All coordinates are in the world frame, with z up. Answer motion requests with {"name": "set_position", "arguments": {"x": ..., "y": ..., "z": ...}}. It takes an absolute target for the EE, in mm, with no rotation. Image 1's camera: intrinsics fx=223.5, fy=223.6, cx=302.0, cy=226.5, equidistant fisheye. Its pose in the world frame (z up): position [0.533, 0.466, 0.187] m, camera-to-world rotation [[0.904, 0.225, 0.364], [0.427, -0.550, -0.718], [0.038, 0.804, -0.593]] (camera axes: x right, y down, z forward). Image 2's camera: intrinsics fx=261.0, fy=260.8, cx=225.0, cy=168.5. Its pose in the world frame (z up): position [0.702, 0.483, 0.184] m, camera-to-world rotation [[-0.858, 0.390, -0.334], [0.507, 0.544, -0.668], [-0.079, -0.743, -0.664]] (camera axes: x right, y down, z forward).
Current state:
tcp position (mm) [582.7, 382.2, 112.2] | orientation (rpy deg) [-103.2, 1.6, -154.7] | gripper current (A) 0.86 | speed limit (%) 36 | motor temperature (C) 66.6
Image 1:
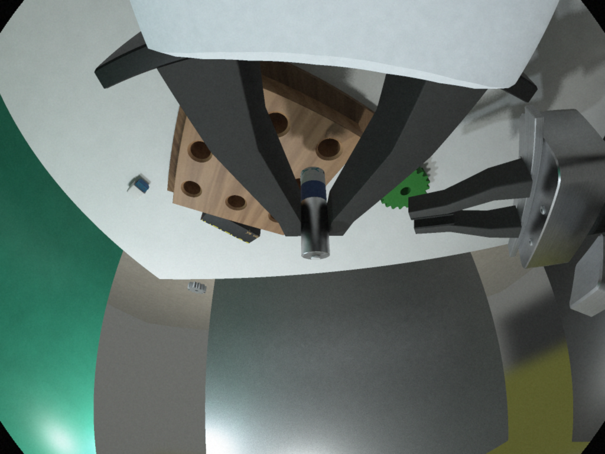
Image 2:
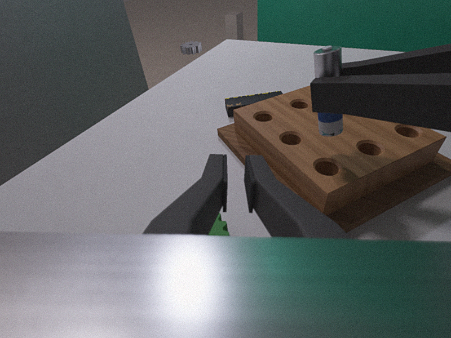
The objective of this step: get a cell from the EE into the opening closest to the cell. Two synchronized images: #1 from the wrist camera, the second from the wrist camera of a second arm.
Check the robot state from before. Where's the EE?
[582.7, 382.2, 112.2]
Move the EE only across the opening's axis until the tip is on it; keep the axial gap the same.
{"name": "set_position", "arguments": {"x": 591.4, "y": 391.9, "z": 112.2}}
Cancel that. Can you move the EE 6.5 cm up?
{"name": "set_position", "arguments": {"x": 582.7, "y": 382.2, "z": 177.2}}
